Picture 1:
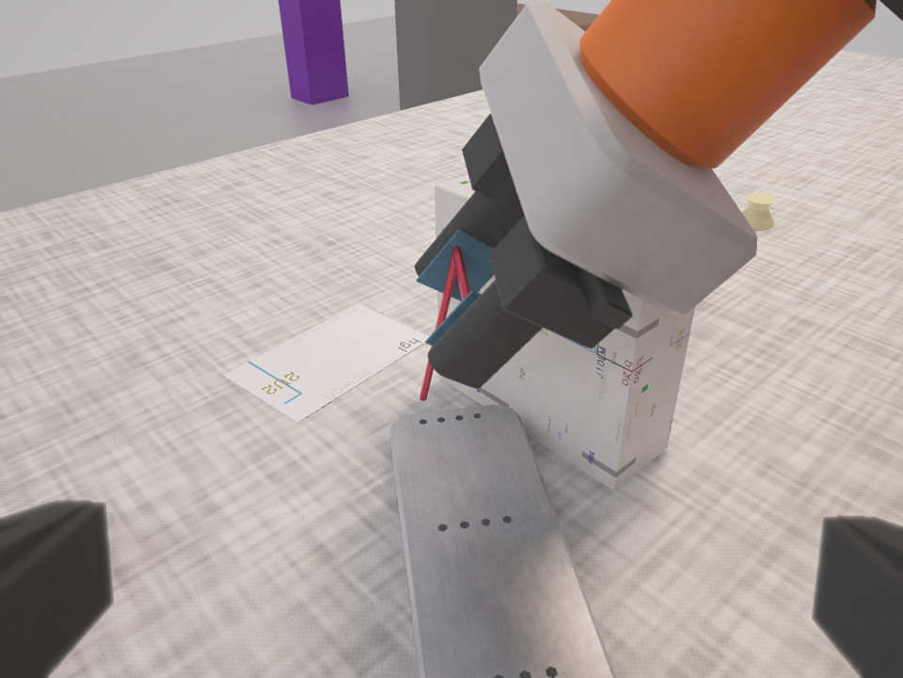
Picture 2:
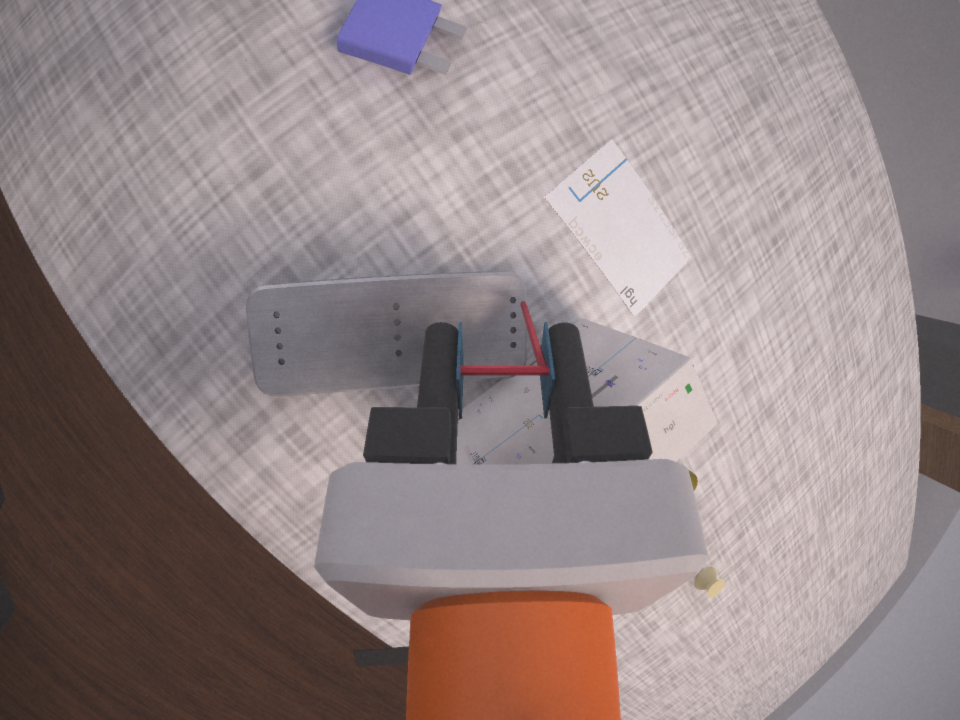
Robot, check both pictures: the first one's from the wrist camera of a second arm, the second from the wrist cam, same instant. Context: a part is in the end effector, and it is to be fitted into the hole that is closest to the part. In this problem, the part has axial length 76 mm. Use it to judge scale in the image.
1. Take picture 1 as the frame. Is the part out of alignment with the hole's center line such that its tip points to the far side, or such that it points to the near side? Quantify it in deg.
13 degrees to the far side
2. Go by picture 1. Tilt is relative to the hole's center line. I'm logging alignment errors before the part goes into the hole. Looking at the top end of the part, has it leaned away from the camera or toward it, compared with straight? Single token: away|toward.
toward
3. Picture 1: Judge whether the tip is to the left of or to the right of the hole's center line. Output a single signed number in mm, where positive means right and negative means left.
0
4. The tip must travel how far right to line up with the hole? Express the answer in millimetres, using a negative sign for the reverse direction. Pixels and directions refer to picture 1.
0
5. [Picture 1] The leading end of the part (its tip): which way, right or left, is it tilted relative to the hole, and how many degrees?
Left, 10°
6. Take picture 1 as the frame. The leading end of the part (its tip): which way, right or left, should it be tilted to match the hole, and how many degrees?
Right, 10°
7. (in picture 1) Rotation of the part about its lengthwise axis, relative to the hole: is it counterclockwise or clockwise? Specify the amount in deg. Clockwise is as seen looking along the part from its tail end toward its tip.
Unclear from this view: somewhere between 30 degrees clockwise and 9 degrees counterclockwise. I'd look again from closer, or from another side.
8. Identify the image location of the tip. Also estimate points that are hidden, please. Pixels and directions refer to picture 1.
[422, 398]
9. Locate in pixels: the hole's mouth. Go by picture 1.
[423, 421]
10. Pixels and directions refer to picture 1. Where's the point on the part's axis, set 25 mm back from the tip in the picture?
[432, 355]
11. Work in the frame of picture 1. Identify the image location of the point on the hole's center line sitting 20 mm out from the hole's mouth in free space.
[421, 381]
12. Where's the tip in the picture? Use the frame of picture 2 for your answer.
[523, 303]
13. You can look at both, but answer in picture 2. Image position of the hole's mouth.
[513, 300]
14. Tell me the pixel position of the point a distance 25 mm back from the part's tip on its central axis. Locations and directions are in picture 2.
[528, 320]
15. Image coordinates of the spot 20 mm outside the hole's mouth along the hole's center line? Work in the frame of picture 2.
[526, 305]
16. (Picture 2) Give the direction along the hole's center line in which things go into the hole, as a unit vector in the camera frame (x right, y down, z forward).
[-0.23, -0.21, 0.95]
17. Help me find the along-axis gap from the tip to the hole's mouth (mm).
10
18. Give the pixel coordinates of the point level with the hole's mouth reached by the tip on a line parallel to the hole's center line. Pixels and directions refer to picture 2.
[516, 301]
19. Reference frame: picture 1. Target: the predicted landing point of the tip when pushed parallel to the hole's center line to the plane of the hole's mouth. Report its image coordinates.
[423, 418]
